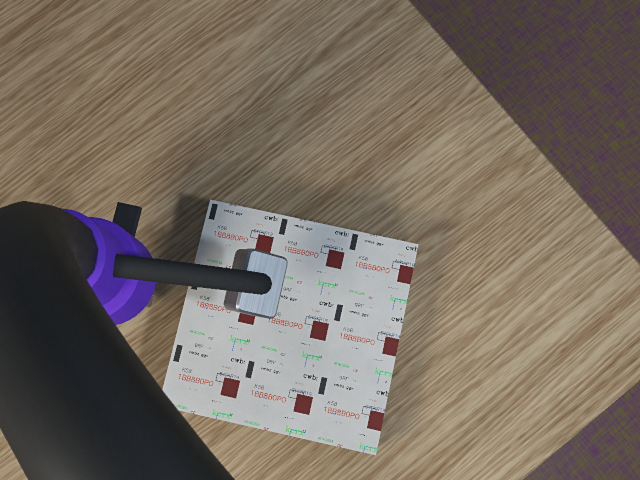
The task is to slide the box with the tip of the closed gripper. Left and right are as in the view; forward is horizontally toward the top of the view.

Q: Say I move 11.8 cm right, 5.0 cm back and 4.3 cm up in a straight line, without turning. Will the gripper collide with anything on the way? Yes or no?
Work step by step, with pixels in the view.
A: Path of the gripper's tip: (140, 292) to (287, 356)
Height above the table: 1.7 cm to 6.1 cm
After 3.4 cm, a finger hits the box at (183, 310).
Answer: Yes
